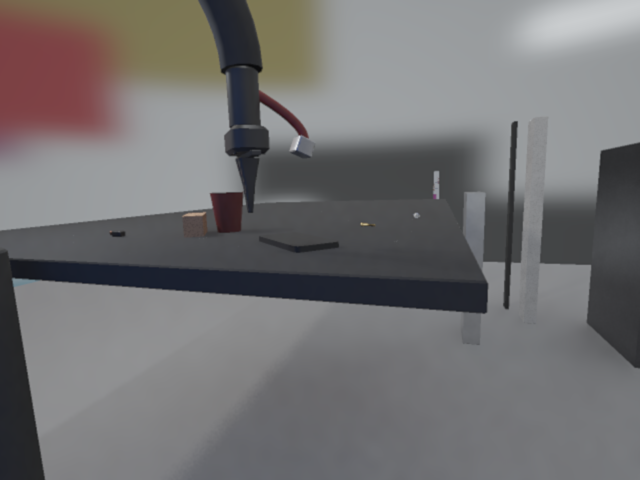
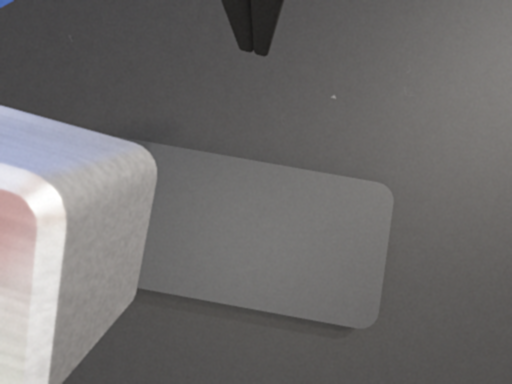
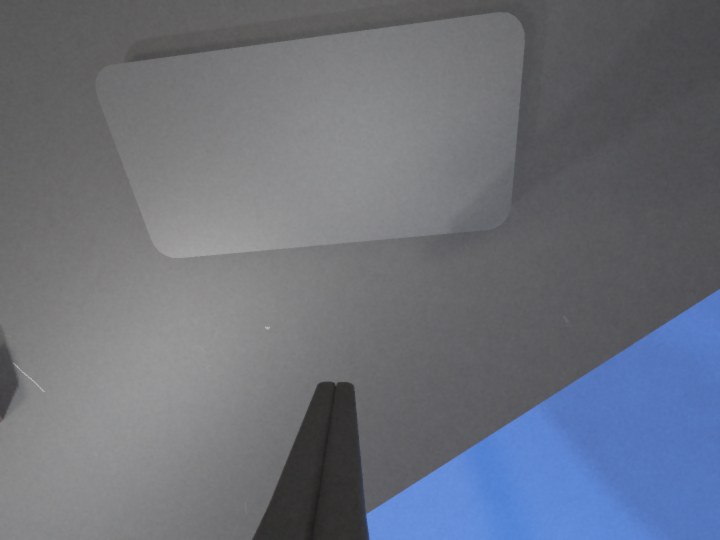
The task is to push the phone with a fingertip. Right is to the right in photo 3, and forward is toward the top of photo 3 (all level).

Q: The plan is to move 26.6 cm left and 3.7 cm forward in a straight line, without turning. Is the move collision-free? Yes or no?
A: No
